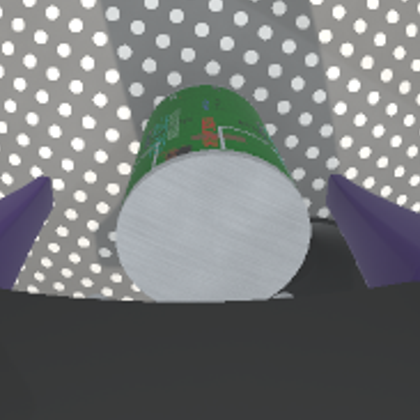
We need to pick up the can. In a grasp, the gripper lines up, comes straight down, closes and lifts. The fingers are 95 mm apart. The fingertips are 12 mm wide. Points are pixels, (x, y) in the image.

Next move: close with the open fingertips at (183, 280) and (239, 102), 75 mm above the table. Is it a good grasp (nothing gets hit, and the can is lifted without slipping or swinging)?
Yes.
